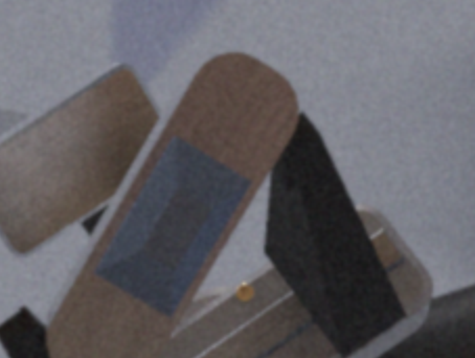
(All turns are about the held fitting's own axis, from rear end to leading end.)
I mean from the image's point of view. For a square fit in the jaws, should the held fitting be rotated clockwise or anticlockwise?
Clockwise
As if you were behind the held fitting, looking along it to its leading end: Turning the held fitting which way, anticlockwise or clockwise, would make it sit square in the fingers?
Anticlockwise
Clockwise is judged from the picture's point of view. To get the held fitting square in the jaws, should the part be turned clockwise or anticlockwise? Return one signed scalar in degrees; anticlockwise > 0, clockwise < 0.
-25
